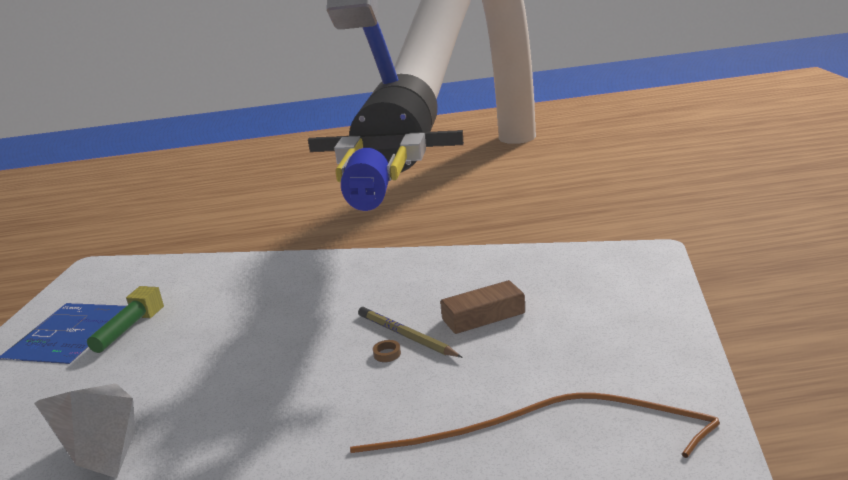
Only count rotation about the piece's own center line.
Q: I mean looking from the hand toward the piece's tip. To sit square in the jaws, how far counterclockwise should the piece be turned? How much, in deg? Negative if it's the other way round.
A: -4.4

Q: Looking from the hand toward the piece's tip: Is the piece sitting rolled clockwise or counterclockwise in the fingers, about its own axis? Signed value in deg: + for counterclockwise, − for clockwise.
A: 4.4
